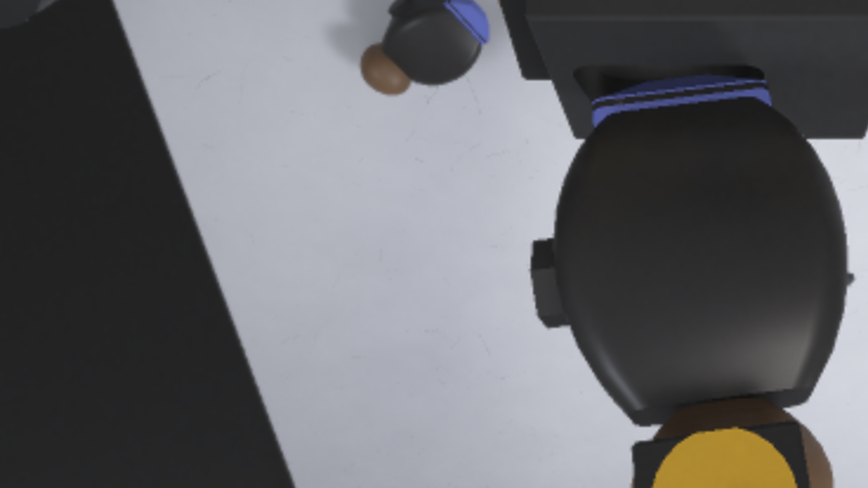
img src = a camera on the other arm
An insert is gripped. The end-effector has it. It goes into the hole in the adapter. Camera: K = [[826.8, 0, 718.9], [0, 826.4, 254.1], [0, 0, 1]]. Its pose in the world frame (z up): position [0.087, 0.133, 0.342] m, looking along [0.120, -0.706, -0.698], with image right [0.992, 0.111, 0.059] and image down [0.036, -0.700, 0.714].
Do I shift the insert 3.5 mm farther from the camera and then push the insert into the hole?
Not yet. Swing the insert's rear end 7 deg left and 4 deg farther from the camera, pivoting on its tip. Then make that move, and push it straight in.
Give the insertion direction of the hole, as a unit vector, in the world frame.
[0.00, 0.47, -0.88]
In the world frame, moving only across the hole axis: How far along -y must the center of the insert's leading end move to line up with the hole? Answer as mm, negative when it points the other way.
3.1
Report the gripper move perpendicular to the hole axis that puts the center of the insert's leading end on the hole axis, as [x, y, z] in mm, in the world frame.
[-0.9, -3.1, -1.7]
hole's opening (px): (670, 93)
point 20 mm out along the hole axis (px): (668, 216)
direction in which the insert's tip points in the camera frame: [-0.13, -0.93, 0.33]
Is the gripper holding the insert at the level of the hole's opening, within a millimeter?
yes
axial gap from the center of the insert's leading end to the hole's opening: 0.9 mm
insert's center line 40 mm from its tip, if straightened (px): (674, 353)
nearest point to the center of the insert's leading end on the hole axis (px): (670, 98)
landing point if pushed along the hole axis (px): (678, 82)
